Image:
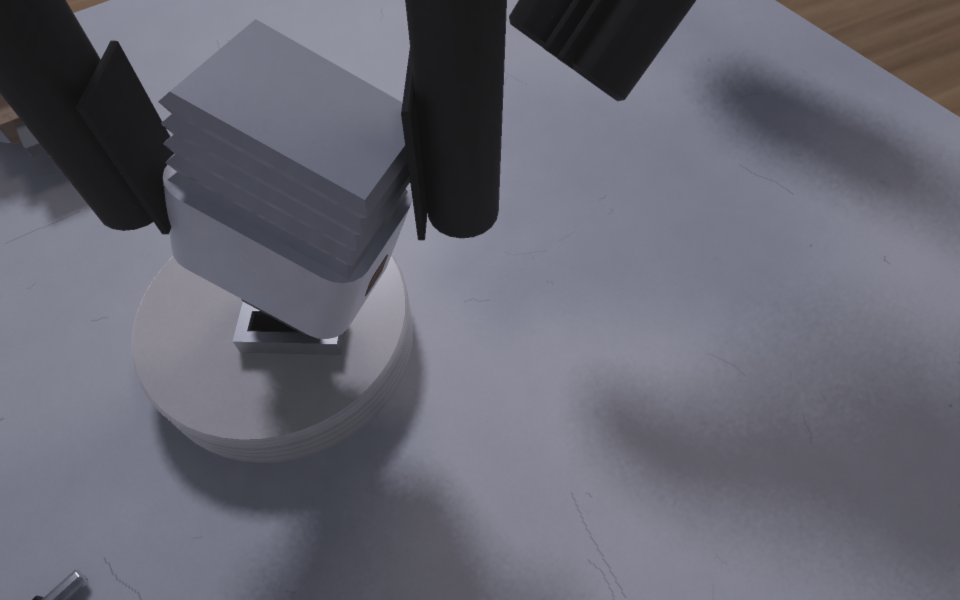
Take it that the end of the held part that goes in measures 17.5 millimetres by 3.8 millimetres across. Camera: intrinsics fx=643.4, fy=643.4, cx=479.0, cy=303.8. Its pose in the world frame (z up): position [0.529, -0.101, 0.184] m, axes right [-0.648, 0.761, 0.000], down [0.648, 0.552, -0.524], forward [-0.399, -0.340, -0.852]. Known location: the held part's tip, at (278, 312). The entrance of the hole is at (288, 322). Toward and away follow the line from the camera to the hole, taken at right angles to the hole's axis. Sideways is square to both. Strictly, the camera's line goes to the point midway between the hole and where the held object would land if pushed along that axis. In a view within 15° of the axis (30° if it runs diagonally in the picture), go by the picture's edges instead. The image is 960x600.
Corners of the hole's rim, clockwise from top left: (253, 313), (327, 314), (324, 331), (249, 329)
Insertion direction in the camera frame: [0.00, 0.52, 0.85]
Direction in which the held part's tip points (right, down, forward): [-0.32, 0.48, 0.82]
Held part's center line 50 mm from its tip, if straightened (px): (201, 166)
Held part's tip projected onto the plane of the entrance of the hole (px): (281, 319)
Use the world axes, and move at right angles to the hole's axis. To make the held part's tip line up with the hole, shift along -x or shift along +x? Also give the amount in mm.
-x, 0.7 mm
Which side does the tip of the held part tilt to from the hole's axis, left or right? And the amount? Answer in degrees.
Left, 15°
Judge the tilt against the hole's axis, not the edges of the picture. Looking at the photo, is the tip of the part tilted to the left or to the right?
To the left.
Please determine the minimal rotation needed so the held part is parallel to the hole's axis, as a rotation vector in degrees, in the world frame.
[15, 11, 0]
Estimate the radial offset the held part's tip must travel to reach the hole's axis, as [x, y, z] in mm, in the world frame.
[-0.7, 1.9, 0.0]
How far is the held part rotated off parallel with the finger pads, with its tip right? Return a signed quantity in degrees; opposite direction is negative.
-19
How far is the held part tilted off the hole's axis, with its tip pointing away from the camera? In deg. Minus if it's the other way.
11
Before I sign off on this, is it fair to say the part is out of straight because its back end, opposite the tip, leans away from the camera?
No
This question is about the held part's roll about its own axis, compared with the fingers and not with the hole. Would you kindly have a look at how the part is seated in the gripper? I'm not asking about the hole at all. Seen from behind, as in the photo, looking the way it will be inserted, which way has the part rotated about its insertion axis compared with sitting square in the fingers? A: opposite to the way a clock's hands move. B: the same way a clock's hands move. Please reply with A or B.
B
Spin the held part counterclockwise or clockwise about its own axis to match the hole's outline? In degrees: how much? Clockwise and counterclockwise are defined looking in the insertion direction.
Counterclockwise, 21°
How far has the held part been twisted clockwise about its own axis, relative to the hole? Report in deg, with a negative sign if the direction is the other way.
21
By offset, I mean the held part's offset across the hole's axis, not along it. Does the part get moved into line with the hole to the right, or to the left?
right
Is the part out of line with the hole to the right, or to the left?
left
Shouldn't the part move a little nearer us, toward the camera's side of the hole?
Yes
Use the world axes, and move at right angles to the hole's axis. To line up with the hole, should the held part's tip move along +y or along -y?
+y
